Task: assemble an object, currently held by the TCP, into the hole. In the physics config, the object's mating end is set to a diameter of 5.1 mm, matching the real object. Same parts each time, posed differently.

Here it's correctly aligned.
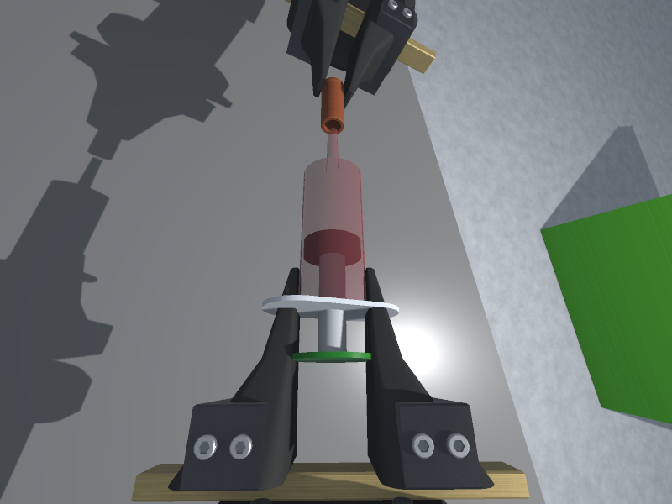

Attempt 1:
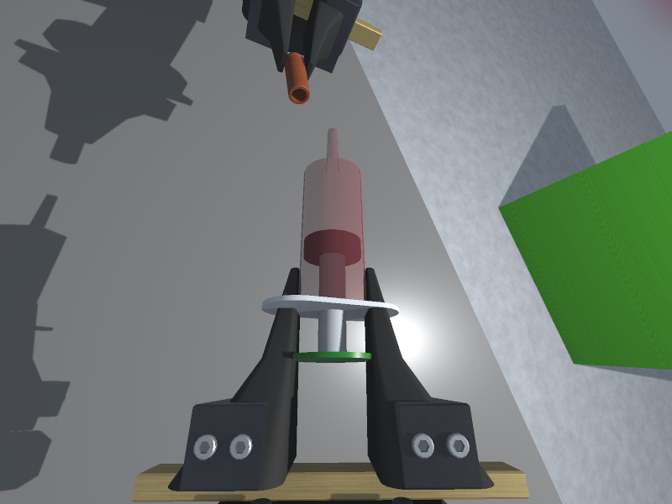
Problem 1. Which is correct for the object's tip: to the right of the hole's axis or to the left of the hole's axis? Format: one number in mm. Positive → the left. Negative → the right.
-11.9

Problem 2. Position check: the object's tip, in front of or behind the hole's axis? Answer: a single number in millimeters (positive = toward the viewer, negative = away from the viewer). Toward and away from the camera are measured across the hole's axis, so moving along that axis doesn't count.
2.8

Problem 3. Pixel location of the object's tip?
(332, 131)

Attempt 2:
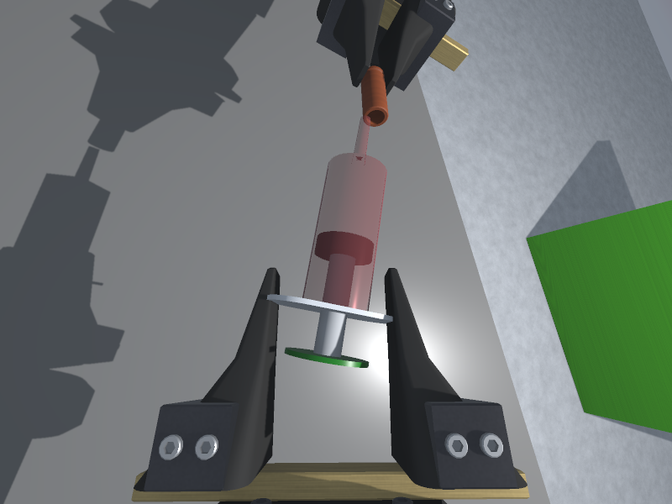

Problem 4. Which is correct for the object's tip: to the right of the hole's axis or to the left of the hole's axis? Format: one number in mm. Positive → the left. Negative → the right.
4.1

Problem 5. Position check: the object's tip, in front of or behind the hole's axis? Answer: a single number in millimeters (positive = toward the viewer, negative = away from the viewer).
0.9

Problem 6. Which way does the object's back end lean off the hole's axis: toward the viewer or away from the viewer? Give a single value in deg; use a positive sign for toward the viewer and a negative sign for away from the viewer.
-7

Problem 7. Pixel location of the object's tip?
(365, 119)

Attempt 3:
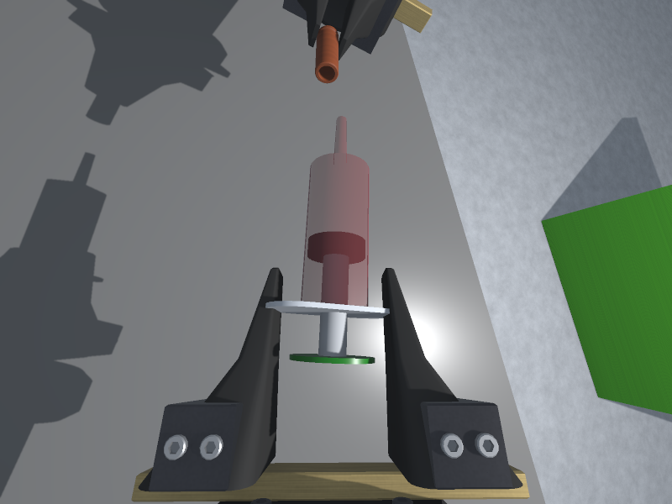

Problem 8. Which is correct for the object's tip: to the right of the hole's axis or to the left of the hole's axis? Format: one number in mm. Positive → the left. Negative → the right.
-6.5

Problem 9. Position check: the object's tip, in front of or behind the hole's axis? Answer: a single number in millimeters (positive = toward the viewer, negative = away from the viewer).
-0.6

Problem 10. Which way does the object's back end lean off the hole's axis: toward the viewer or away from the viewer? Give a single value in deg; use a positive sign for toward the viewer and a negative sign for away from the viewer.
-5

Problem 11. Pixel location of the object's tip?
(341, 119)

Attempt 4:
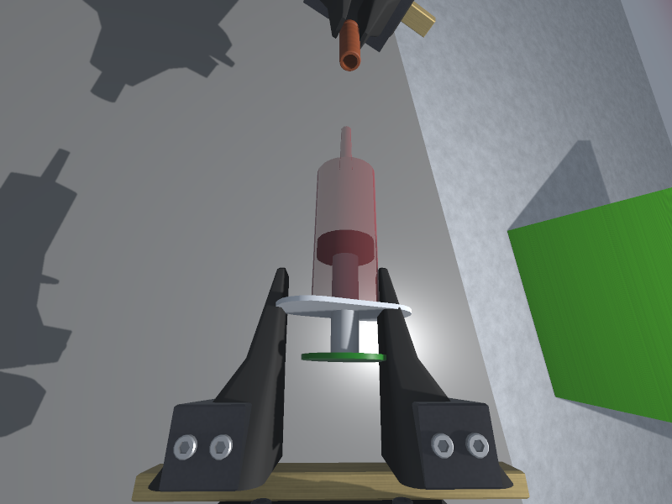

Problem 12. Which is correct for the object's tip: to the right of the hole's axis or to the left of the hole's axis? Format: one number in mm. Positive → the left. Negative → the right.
2.6

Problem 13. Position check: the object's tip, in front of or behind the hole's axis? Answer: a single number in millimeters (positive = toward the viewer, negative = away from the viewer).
1.1

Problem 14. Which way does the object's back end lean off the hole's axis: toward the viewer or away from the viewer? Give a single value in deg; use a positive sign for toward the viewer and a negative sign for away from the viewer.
-1

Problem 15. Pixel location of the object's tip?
(346, 129)

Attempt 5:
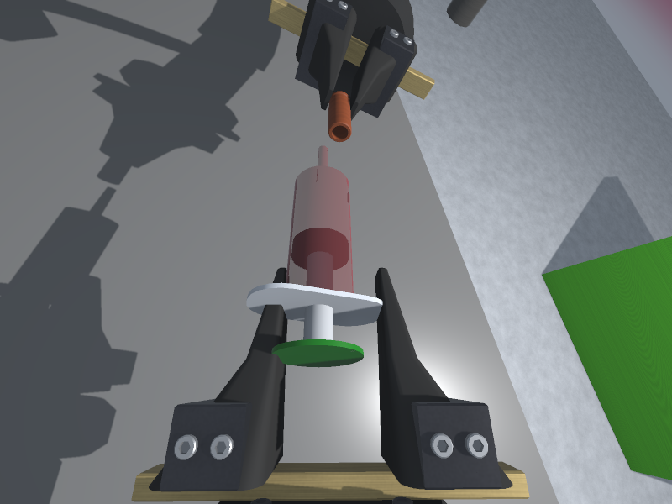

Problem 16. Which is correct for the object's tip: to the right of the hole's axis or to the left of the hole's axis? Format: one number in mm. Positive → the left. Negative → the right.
7.5

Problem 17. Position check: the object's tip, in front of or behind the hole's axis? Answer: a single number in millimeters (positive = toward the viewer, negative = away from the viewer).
-7.4

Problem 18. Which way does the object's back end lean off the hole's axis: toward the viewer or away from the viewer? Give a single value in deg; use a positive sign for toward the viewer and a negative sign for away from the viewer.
0

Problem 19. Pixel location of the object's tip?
(323, 149)

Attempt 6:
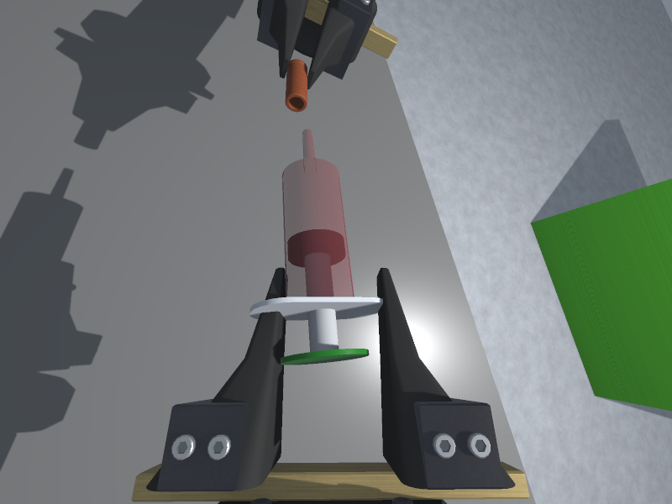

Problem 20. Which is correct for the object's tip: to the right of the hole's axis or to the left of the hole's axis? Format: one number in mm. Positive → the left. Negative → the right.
-5.2

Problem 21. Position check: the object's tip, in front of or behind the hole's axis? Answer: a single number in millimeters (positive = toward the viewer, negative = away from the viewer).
4.9

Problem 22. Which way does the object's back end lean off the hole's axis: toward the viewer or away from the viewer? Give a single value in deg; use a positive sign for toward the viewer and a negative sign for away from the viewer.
1

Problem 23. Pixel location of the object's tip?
(307, 132)

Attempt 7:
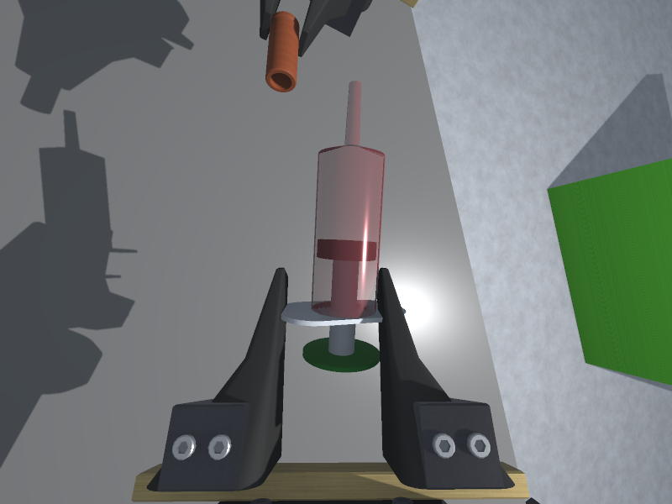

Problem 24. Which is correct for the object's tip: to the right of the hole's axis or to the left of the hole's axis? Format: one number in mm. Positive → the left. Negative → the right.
-24.9

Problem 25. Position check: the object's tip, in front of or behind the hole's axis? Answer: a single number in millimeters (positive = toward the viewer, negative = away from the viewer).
2.5

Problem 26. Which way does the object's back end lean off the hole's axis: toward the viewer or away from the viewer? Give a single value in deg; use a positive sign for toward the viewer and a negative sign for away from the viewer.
-18

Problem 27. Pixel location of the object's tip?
(355, 83)
